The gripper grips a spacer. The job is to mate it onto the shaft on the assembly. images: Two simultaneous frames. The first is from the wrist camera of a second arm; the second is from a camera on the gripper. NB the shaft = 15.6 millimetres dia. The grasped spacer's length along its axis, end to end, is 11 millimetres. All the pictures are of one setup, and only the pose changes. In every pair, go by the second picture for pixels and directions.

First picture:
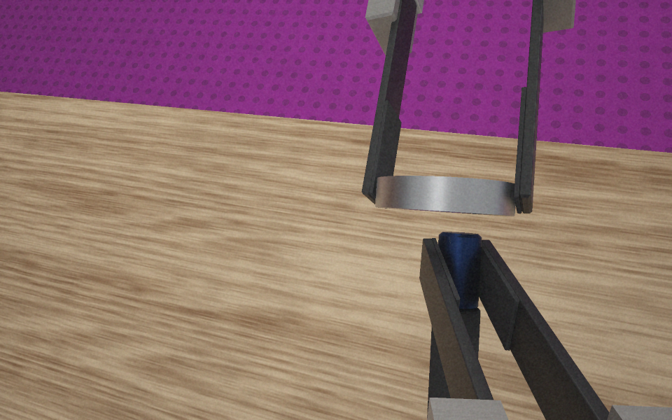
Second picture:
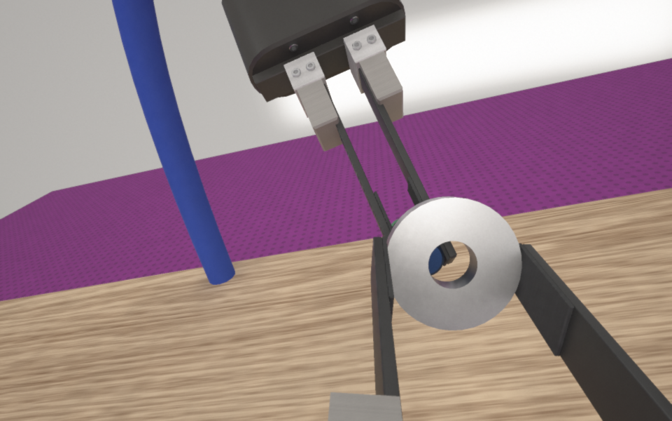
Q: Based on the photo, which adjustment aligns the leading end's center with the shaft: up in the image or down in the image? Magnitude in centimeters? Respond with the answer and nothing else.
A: Down, 0.2 cm

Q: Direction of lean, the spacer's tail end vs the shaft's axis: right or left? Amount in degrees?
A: Left, 1°

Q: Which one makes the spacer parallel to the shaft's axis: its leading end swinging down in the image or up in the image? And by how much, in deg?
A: 0°

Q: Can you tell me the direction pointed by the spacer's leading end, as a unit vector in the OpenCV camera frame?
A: [0.07, -0.08, 0.99]

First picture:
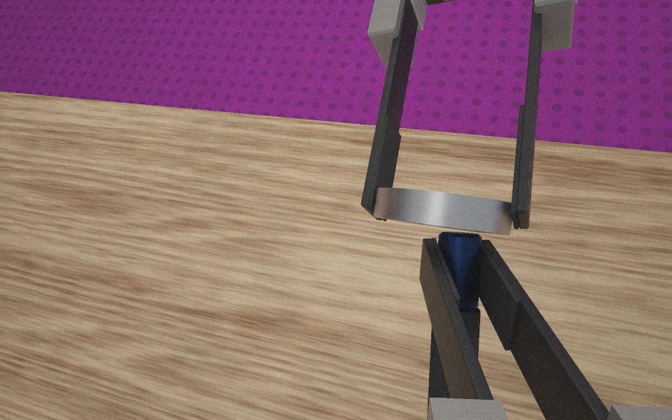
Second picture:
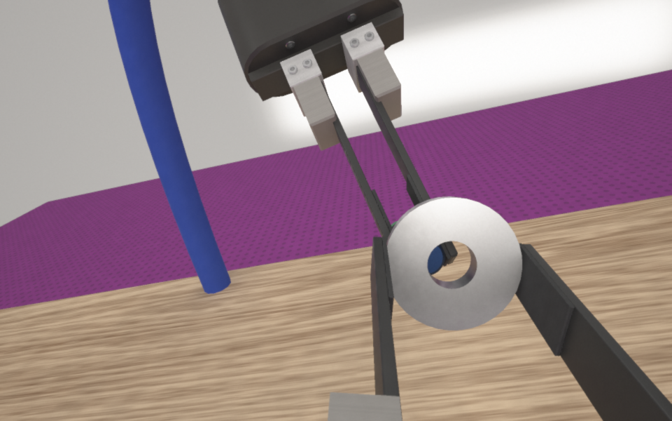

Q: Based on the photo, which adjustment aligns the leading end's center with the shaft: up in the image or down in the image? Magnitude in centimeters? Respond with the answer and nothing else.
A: 0.0 cm

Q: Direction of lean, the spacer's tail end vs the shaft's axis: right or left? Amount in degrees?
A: Left, 5°

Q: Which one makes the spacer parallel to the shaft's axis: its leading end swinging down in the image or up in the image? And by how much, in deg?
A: Down, 2°

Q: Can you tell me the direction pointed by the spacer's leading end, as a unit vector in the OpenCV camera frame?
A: [0.12, -0.08, 0.99]

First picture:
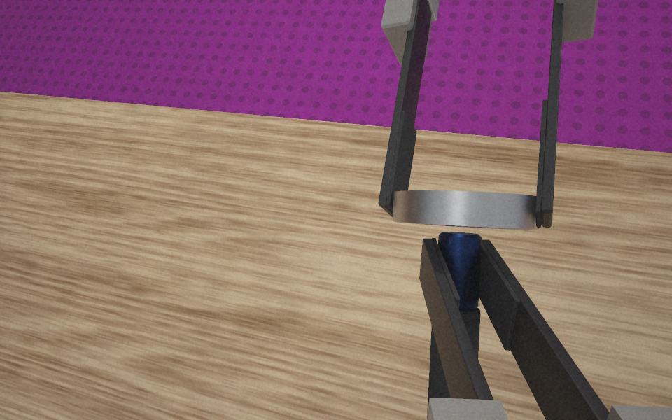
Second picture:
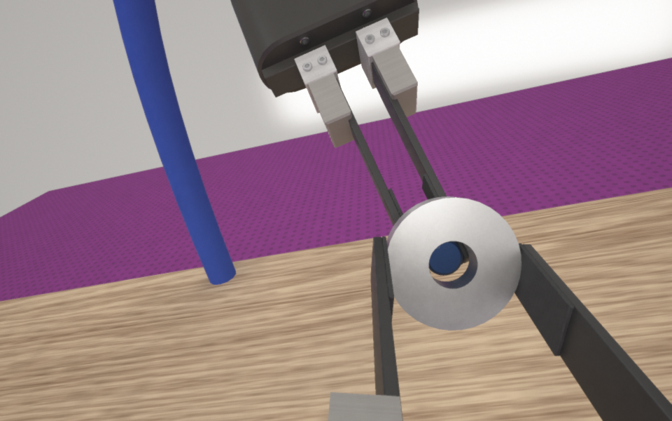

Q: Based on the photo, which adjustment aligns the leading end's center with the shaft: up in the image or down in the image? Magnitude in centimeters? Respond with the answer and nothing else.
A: 0.0 cm

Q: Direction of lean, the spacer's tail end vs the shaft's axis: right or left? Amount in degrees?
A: 0°

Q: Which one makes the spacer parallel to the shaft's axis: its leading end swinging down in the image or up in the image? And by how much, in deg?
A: 0°

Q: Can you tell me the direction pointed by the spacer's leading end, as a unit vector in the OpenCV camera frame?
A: [0.04, -0.08, 1.00]

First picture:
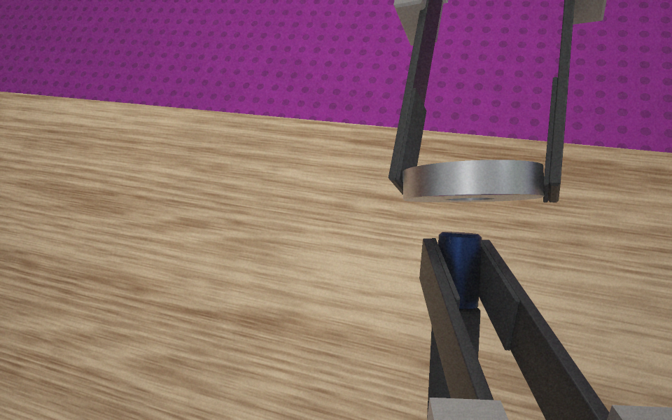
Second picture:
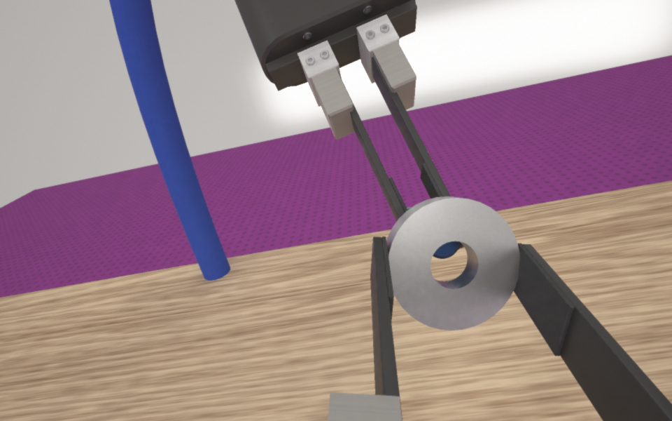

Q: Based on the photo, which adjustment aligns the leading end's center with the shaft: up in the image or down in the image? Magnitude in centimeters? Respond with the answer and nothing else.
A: Up, 0.5 cm

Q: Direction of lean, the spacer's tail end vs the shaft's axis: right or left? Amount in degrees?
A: Right, 4°

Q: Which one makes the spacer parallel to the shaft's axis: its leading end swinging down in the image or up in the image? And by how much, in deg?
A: 0°

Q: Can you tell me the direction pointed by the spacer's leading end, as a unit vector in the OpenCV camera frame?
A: [-0.05, -0.09, 0.99]
